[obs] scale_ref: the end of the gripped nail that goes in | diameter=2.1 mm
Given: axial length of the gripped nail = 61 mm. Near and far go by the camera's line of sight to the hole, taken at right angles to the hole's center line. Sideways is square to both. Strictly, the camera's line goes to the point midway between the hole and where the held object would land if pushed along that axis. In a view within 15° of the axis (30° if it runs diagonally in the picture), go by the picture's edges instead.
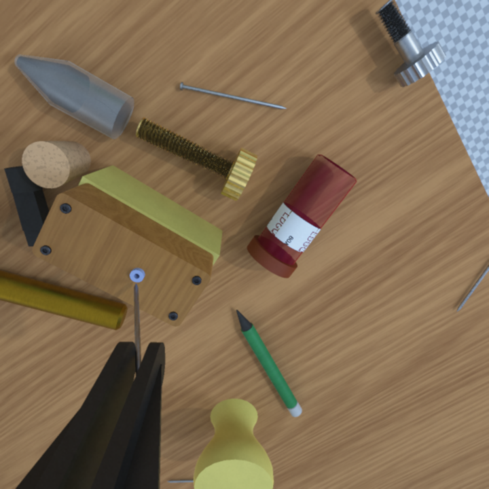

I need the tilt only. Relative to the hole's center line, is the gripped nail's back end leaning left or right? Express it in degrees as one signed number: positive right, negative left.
19
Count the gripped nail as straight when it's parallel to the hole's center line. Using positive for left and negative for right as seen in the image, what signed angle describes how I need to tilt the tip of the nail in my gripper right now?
-19°
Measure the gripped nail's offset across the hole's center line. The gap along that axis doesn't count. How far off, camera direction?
3 mm too far from the camera.
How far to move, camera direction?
3 mm toward the camera.
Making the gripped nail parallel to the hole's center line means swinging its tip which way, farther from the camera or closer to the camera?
farther
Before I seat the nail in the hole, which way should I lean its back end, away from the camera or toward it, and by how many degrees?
Toward the camera, by 2 degrees.
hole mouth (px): [136, 276]
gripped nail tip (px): [135, 283]
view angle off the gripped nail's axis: 38°
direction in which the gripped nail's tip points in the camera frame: [-0.28, -0.53, 0.80]
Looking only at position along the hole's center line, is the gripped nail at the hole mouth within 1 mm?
yes
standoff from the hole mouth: 0 mm
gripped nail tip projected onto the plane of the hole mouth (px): [136, 283]
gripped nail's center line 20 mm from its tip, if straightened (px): [122, 306]
